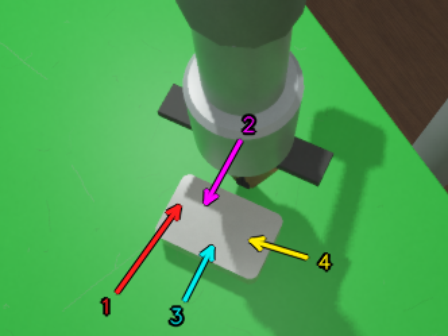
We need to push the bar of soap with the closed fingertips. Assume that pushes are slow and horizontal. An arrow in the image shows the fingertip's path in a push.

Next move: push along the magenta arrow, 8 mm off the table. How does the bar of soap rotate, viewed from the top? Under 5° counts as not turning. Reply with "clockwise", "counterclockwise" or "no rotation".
counterclockwise
